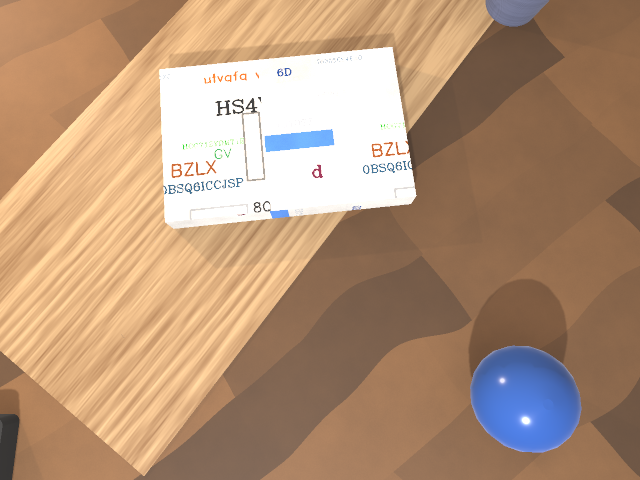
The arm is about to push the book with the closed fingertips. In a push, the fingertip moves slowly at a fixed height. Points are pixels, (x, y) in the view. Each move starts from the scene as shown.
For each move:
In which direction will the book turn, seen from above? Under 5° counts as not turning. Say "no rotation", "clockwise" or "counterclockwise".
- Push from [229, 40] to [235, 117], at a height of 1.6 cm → counterclockwise
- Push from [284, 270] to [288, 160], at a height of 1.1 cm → no rotation
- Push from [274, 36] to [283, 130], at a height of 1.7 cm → no rotation
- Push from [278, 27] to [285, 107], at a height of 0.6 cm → no rotation
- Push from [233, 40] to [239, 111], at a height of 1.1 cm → counterclockwise
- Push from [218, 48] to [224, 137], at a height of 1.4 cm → counterclockwise
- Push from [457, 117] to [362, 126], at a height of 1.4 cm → no rotation
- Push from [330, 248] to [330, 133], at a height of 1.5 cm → counterclockwise
